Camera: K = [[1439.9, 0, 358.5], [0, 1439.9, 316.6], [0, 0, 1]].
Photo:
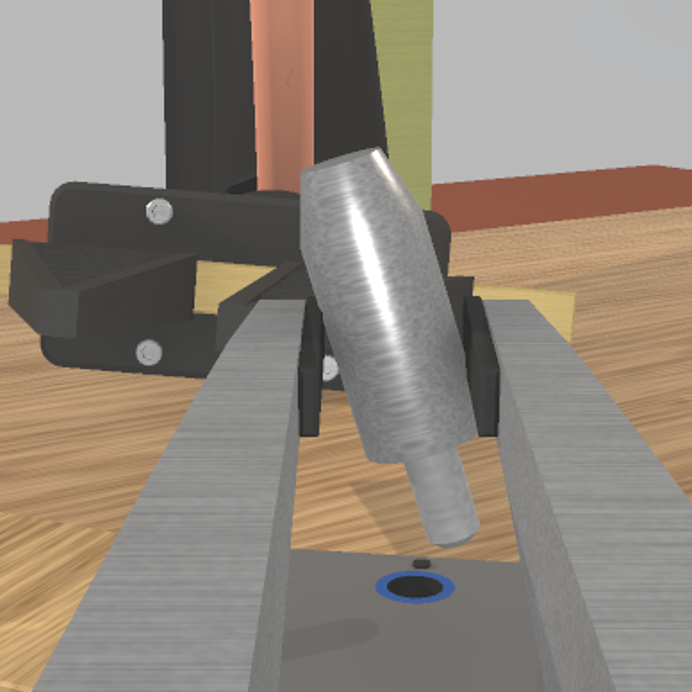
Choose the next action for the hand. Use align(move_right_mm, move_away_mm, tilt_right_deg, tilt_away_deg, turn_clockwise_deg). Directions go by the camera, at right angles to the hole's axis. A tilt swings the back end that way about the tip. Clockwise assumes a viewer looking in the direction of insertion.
align(-4.1, 4.0, 17, 0, 0)
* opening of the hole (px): (415, 586)
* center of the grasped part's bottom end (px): (455, 539)
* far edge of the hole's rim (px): (415, 575)
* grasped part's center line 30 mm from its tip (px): (369, 256)
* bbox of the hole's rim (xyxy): [386, 575, 443, 598]
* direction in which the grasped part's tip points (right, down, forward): [0.29, 0.94, 0.20]
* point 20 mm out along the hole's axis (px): (416, 402)
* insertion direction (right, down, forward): [0.00, 0.98, 0.22]
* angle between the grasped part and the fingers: 96°
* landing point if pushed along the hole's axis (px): (454, 603)
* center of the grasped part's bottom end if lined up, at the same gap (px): (415, 524)
